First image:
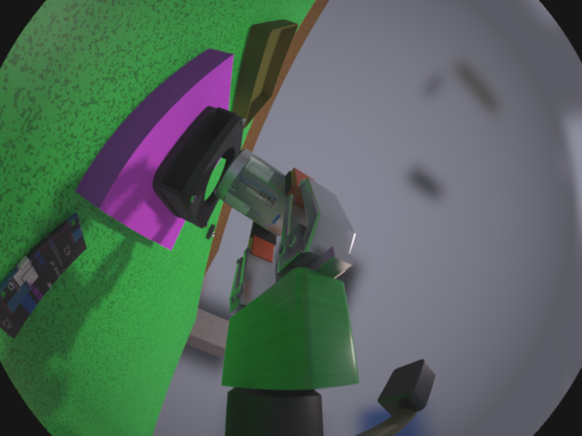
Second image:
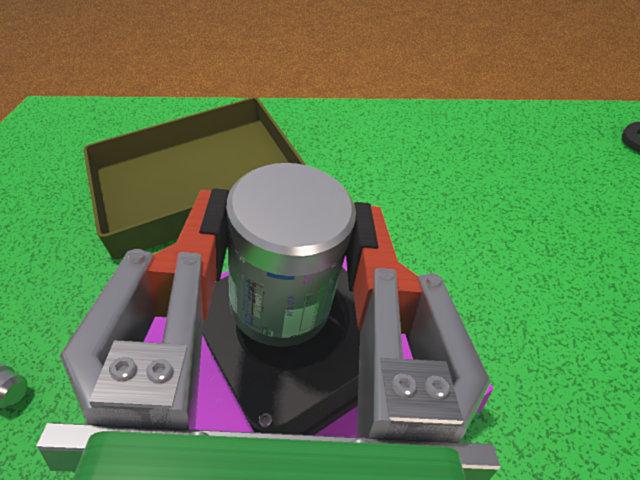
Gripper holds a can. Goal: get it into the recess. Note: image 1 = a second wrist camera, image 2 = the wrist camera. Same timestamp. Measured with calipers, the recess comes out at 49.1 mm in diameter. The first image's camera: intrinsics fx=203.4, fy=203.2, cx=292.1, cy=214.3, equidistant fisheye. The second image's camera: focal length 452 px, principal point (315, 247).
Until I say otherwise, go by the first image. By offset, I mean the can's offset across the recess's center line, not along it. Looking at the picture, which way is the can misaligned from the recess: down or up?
Up
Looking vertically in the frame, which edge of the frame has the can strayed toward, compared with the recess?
The top edge
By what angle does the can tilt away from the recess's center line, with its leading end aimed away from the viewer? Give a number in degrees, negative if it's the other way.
-4.9
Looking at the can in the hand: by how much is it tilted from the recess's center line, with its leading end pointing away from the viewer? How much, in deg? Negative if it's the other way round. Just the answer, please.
-4.9
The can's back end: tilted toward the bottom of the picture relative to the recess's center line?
yes
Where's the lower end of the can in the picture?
(229, 171)
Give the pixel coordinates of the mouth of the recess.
(220, 177)
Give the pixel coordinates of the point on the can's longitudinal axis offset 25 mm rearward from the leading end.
(253, 187)
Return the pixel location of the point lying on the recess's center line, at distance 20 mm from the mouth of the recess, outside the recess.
(242, 186)
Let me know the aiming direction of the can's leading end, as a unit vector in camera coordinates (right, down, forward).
[-0.81, -0.54, -0.24]
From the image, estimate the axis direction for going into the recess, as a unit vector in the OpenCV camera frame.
[-0.91, -0.40, -0.15]
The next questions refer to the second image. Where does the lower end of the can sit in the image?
(280, 303)
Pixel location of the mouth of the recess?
(292, 318)
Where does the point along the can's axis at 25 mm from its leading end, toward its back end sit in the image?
(284, 271)
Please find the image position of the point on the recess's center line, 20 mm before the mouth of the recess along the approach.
(287, 292)
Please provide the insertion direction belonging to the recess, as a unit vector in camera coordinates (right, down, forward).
[0.07, 0.66, 0.75]
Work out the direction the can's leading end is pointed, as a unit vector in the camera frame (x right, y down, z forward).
[-0.13, 0.64, 0.75]
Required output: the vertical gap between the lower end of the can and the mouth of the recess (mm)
4
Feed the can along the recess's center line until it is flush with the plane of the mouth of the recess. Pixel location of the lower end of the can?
(281, 308)
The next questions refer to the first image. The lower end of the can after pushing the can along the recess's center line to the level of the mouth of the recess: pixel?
(224, 169)
